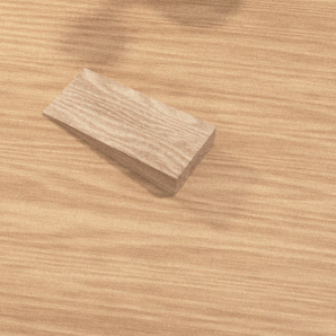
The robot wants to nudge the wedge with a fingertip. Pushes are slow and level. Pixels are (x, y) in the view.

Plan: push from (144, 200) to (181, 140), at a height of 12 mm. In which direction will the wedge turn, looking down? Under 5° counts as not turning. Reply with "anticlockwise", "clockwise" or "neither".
anticlockwise
